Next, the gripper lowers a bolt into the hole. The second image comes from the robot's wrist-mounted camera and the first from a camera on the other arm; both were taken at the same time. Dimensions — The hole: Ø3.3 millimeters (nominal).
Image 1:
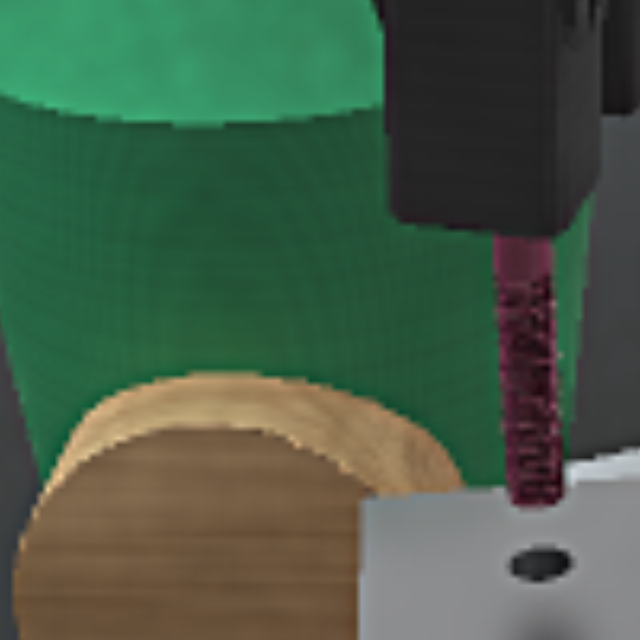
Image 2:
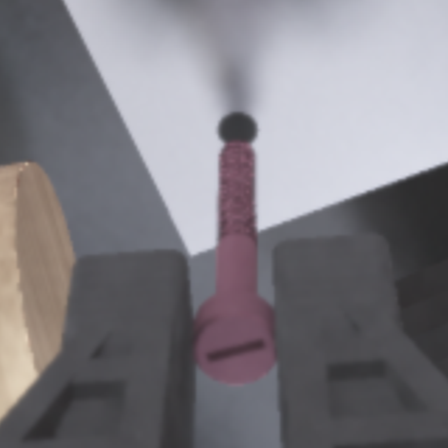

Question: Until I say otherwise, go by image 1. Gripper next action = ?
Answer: It's lined up and straight, so push it straight in.
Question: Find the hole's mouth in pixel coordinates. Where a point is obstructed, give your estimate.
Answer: [540, 564]
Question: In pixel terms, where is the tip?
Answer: [536, 495]
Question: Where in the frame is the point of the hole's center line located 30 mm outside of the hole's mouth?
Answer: [508, 16]
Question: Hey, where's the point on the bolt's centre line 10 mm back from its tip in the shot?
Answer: [526, 316]
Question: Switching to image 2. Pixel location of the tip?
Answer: [237, 156]
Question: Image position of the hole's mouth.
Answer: [237, 130]
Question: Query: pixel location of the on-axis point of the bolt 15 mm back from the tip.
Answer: [236, 270]
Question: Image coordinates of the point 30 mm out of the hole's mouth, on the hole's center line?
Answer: [236, 372]
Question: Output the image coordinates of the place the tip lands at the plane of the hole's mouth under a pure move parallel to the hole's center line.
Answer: [237, 130]
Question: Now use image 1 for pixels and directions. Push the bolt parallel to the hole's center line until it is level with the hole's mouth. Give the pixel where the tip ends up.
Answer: [540, 564]
